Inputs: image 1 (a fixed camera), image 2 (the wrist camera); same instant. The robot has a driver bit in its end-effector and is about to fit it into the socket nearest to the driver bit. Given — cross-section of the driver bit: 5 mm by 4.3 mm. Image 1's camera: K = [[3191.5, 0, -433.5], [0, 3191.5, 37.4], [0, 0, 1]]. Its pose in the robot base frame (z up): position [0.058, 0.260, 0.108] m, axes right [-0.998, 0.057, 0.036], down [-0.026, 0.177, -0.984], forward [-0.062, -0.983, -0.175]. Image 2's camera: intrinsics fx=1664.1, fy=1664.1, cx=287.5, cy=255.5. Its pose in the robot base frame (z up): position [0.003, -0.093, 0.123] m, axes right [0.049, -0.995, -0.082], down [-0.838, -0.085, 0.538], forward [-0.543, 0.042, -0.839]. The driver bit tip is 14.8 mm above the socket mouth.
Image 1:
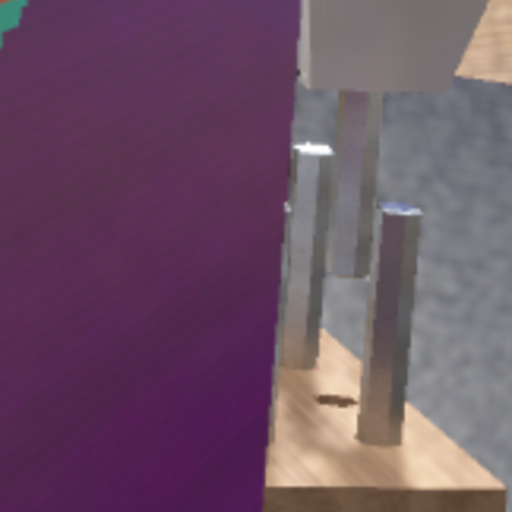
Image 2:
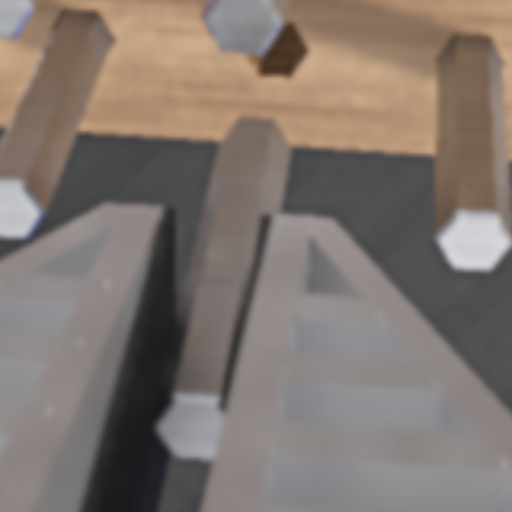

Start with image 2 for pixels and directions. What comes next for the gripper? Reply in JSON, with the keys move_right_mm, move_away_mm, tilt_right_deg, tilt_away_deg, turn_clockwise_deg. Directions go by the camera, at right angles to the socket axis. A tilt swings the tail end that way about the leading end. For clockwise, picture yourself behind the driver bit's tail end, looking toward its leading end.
{"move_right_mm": 0.0, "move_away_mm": 0.0, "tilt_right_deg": 0, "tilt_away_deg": 0, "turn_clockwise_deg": 0}
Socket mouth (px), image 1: [336, 400]
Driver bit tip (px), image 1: [346, 274]
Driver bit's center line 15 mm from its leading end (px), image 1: [356, 144]
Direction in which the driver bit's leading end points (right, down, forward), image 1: [-0.03, 0.98, 0.18]
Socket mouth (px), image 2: [274, 49]
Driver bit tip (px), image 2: [256, 142]
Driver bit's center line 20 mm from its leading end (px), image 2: [222, 303]
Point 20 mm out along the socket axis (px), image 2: [248, 179]
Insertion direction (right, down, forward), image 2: [0.08, -0.54, 0.84]
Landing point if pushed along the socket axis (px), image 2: [274, 50]
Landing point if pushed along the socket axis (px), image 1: [336, 400]
